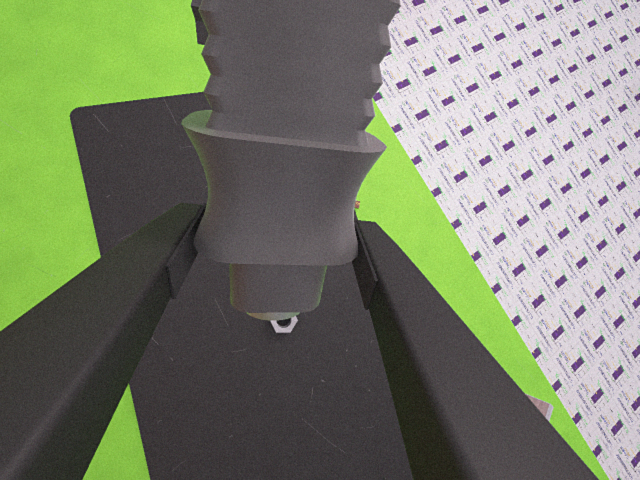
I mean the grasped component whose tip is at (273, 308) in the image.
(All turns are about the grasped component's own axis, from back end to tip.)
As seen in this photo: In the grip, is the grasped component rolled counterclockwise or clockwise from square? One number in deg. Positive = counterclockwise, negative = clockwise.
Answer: 5
